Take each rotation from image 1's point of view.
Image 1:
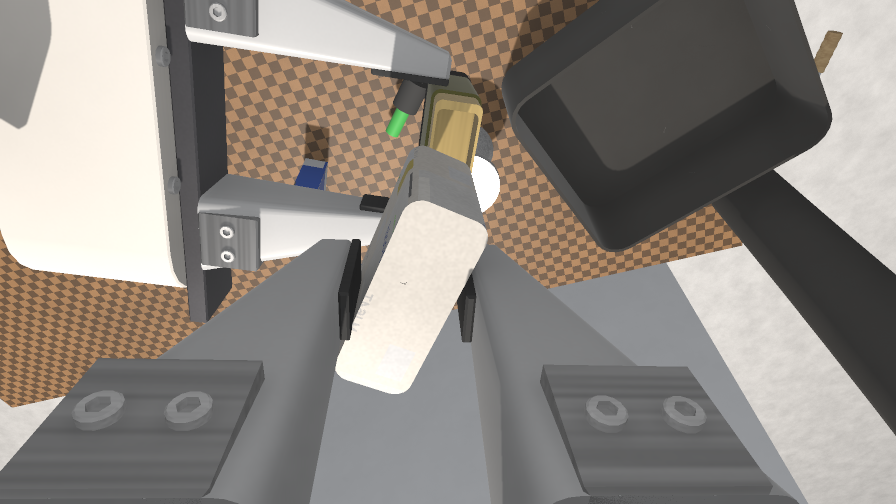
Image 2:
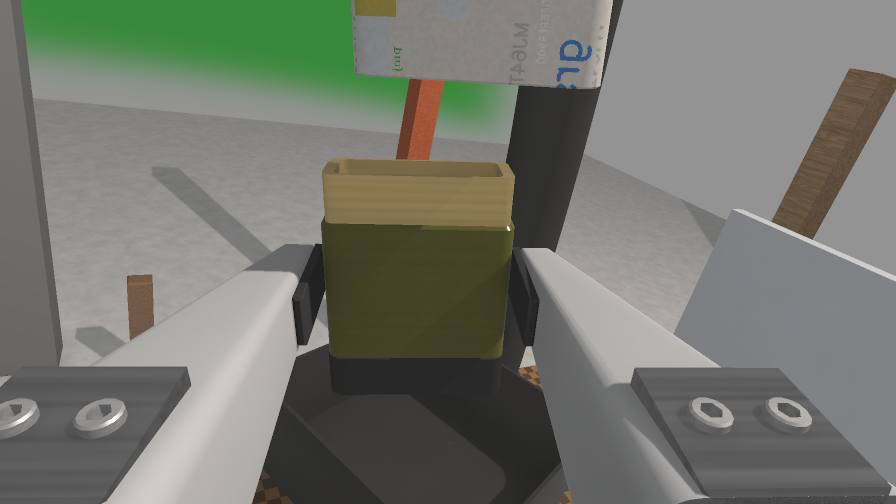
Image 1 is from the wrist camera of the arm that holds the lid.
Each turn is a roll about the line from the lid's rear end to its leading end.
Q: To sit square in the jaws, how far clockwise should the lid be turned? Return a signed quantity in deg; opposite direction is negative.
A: -21
